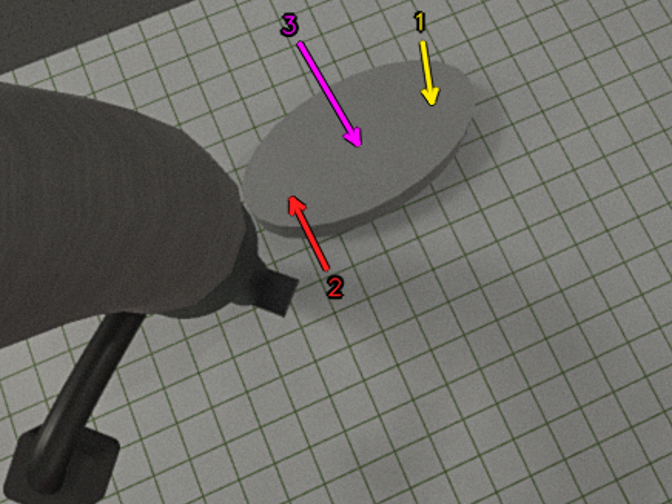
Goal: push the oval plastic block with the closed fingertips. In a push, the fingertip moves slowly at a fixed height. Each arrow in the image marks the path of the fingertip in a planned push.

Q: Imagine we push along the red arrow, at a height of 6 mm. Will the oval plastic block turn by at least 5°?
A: Yes.
